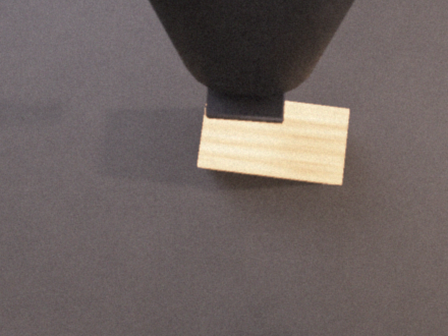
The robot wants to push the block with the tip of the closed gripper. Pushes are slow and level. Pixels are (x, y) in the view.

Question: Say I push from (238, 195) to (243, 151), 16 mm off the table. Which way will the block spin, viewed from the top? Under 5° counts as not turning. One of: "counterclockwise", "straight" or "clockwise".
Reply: clockwise

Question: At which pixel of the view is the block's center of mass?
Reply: (271, 141)

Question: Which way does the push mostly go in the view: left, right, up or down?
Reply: up
